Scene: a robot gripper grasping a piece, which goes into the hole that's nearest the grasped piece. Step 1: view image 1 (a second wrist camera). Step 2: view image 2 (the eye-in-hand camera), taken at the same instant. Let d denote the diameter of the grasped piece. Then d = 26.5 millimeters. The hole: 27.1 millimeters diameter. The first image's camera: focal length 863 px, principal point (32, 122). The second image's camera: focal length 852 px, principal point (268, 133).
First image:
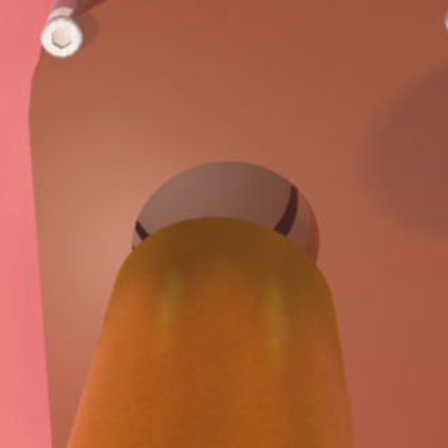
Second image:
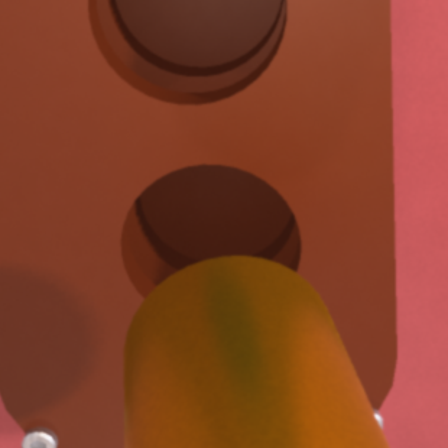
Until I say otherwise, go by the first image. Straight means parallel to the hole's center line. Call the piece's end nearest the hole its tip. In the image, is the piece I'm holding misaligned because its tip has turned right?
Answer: Yes
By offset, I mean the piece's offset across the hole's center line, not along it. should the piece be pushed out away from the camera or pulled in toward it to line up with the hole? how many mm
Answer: pushed out away from the camera, 3.6 mm
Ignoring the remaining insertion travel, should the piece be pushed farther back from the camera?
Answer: Yes.
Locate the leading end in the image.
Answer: (220, 315)
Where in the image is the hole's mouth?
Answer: (224, 246)
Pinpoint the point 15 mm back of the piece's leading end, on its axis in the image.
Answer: (214, 393)
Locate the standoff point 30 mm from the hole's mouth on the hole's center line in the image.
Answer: (257, 371)
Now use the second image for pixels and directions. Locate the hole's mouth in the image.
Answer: (211, 248)
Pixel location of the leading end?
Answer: (230, 351)
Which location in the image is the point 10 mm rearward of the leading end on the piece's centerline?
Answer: (241, 399)
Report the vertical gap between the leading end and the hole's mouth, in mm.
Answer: 23.0
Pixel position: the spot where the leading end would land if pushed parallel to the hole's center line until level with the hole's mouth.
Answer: (235, 264)
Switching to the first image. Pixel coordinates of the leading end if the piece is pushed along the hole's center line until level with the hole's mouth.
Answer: (201, 228)
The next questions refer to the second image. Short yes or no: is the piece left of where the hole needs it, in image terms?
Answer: No
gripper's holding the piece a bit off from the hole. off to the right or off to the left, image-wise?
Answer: to the right
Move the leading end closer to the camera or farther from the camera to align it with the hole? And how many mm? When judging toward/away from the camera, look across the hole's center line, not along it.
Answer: 2.4 mm closer
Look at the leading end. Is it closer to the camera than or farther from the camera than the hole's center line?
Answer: Farther
